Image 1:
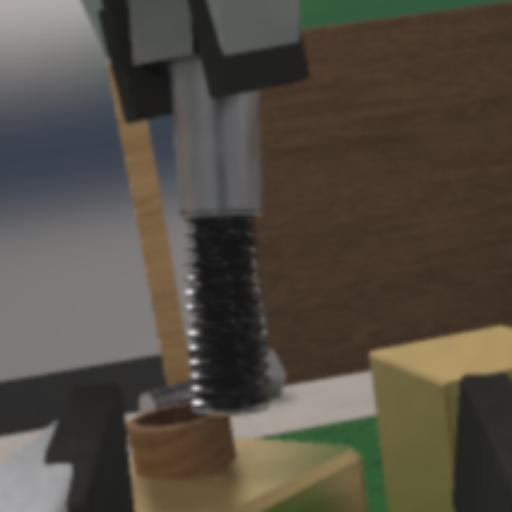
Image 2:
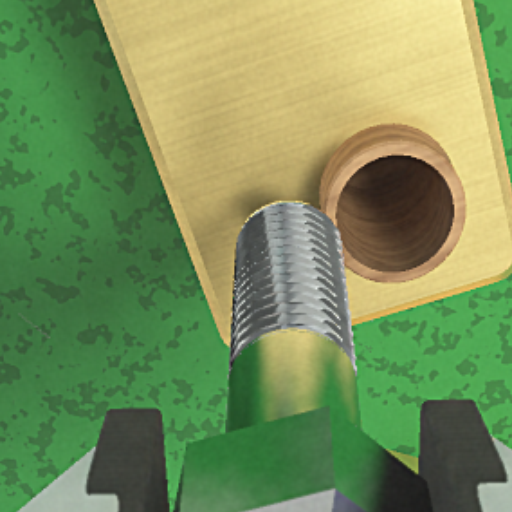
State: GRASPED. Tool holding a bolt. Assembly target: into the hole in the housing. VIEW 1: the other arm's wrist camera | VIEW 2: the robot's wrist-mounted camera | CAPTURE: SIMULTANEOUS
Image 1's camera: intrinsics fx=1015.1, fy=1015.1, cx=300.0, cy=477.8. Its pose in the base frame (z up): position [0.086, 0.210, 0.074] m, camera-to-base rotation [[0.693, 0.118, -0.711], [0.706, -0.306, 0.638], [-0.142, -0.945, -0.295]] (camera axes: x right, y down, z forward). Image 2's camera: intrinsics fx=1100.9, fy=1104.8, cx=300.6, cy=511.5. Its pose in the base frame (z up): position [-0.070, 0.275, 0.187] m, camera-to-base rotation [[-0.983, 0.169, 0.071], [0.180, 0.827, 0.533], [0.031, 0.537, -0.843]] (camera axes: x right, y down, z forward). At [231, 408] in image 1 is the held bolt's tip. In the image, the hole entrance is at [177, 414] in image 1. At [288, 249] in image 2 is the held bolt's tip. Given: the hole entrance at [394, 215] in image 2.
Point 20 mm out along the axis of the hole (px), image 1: [159, 316]
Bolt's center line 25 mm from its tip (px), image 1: [224, 275]
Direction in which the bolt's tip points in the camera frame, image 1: [0.04, 0.97, 0.24]
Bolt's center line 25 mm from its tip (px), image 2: [291, 337]
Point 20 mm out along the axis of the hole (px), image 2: [410, 263]
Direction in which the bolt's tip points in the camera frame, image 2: [-0.02, -0.64, 0.77]
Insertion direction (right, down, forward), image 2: [-0.03, -0.54, 0.84]
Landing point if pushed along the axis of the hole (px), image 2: [288, 244]
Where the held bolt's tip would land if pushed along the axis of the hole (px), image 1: [233, 419]
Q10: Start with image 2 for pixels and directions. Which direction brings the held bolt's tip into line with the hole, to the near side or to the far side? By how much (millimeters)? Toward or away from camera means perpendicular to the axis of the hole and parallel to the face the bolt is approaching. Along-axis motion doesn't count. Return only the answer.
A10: 1 mm to the near side
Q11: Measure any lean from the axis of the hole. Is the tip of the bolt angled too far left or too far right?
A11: Too far right
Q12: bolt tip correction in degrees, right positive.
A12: -2
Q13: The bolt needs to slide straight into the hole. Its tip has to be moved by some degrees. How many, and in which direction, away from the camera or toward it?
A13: 7 degrees, away from the camera.
